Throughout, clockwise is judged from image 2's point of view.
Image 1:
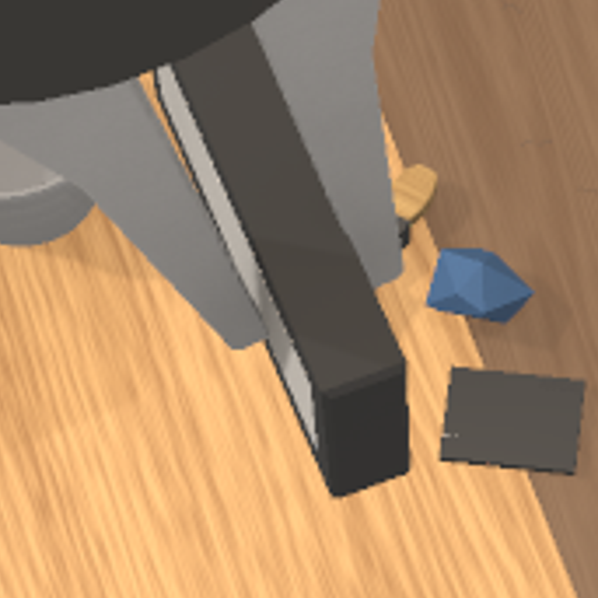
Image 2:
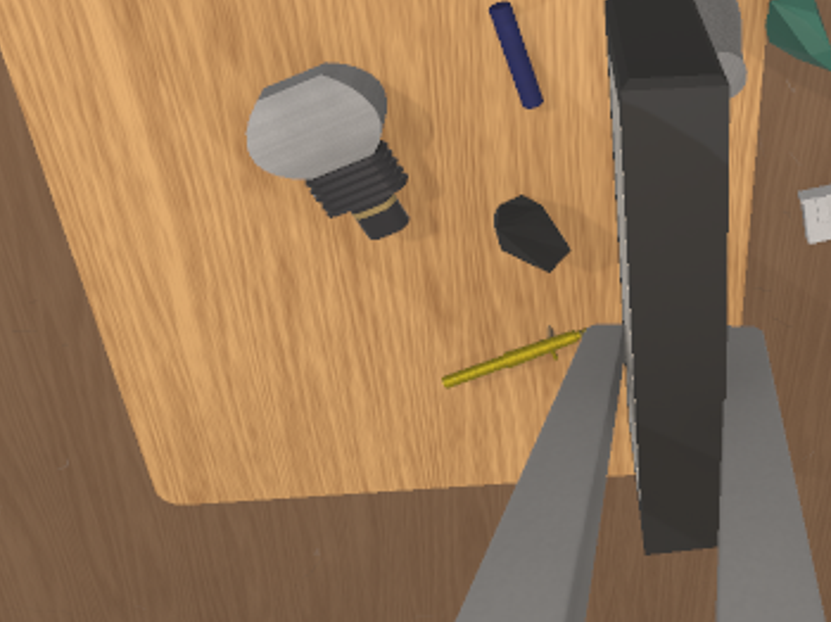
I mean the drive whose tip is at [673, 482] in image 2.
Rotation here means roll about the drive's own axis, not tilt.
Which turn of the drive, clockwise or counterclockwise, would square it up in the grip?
Clockwise
